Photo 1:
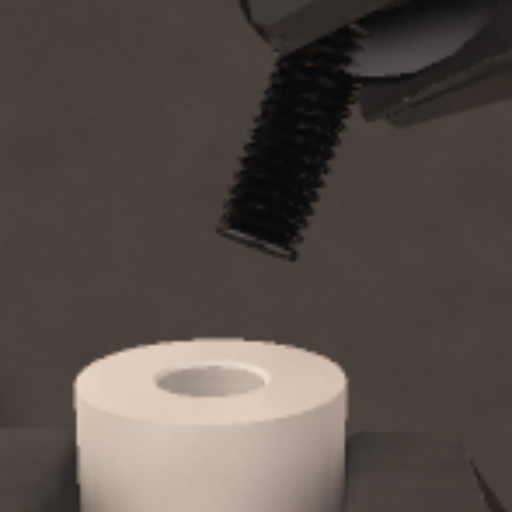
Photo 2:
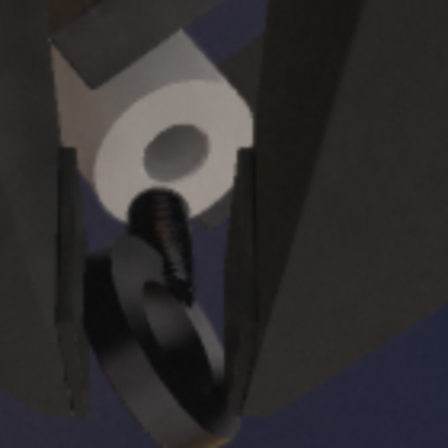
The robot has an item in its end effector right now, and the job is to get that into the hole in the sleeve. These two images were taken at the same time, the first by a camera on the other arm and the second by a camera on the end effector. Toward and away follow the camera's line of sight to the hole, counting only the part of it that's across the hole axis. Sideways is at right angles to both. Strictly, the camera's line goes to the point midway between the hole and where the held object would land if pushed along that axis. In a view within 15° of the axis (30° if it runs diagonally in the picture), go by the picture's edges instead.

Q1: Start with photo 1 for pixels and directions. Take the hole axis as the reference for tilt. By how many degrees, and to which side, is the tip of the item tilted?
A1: 21° to the left
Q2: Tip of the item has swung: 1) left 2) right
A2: 1
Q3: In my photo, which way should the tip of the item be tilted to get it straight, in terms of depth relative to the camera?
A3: Away from the camera
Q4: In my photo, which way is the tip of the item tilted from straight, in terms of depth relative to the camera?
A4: Toward the camera
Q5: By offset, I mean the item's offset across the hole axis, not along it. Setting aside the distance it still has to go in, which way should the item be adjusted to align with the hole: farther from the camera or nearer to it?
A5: Nearer
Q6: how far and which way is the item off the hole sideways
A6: 3.8 mm right
